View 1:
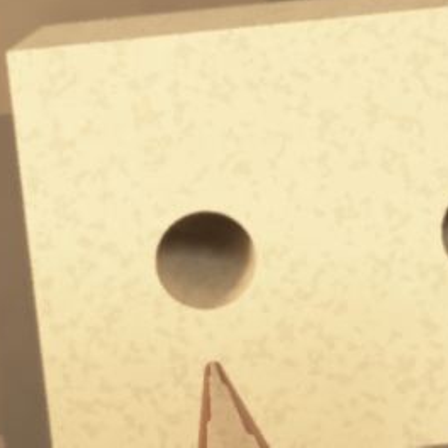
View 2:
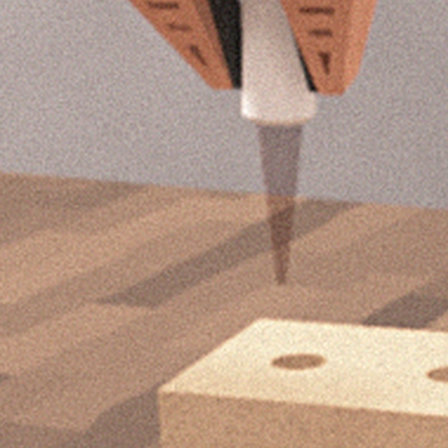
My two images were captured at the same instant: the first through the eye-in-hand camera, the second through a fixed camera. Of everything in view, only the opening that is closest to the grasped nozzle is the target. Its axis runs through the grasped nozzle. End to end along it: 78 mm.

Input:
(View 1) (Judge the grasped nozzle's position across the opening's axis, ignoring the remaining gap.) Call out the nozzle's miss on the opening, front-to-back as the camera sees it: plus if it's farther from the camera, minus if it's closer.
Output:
+4.6 mm
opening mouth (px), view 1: (205, 260)
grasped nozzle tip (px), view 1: (213, 369)
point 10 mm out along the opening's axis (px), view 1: (211, 295)
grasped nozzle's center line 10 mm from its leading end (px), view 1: (225, 424)
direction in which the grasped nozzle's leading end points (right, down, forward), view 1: [-0.06, -0.09, 0.99]
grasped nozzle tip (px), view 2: (281, 283)
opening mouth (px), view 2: (299, 361)
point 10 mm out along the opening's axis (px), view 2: (296, 300)
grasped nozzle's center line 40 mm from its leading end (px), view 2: (278, 29)
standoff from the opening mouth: 13.9 mm
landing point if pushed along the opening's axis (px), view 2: (285, 369)
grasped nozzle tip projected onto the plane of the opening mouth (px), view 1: (205, 310)
